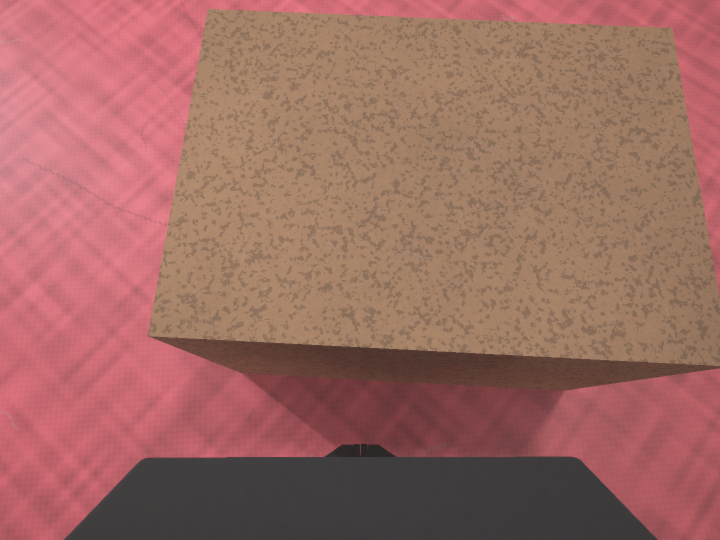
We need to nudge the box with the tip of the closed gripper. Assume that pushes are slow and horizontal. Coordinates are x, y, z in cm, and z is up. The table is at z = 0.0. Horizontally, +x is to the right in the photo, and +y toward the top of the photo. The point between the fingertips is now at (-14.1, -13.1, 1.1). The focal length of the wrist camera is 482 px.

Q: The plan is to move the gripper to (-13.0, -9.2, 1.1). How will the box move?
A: It slides along with almost no turn.

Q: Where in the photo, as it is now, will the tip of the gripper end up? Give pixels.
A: (391, 324)

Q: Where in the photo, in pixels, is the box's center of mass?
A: (417, 232)

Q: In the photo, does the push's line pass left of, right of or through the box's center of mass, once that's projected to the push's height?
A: Through it

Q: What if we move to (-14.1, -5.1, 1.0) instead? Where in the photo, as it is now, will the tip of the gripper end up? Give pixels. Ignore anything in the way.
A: (360, 210)
